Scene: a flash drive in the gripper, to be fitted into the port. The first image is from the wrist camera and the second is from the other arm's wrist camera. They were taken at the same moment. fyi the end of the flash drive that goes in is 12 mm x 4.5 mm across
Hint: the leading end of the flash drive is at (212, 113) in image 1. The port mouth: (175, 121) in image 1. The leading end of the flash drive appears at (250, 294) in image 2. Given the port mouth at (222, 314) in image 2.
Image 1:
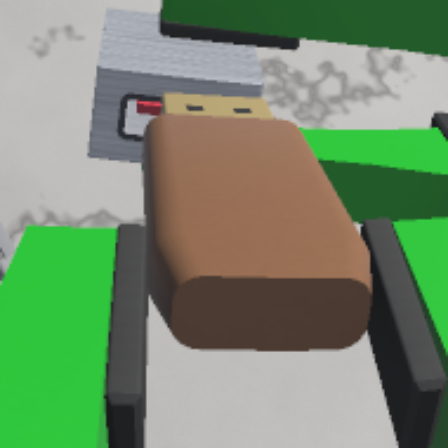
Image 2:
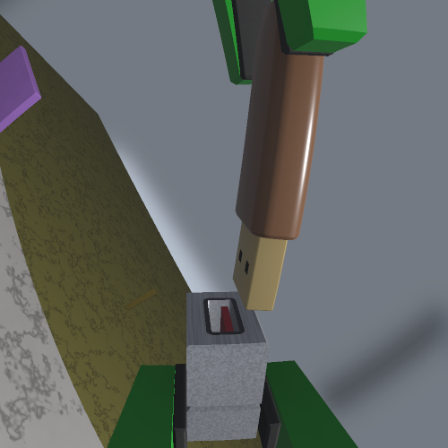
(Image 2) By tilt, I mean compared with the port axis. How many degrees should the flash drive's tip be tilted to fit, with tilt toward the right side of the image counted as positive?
7°
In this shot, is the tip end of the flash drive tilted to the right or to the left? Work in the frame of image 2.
It's tilted to the left.
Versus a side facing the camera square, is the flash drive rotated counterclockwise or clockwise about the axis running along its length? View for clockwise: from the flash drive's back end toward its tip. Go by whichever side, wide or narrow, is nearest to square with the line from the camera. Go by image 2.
counterclockwise
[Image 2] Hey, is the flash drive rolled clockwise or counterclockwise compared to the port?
counterclockwise
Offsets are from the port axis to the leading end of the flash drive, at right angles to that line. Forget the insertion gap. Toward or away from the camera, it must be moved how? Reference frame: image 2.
Away from the camera
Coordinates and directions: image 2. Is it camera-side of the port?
Yes.
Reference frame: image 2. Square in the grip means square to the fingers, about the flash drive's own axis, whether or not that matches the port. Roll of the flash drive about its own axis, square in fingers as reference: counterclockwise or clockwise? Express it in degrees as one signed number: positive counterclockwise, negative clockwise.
-5
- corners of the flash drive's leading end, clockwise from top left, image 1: (162, 91), (265, 97), (261, 133), (159, 128)
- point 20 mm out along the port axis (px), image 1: (179, 201)
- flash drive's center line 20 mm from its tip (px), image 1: (230, 175)
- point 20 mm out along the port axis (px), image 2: (225, 205)
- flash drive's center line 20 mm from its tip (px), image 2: (271, 174)
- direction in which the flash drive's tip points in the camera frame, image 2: [-0.12, 0.97, 0.22]
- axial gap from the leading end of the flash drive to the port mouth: 5.8 mm
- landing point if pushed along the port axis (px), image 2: (248, 324)
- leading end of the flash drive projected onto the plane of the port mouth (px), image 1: (209, 94)
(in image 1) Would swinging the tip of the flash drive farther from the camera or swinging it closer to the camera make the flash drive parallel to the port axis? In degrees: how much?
7 degrees closer
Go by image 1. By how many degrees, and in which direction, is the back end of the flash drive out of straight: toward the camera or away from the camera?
7°, toward the camera
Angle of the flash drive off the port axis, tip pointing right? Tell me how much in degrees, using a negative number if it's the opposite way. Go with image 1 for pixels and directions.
-2
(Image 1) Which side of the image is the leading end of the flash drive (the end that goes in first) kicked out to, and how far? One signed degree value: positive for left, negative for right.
2°
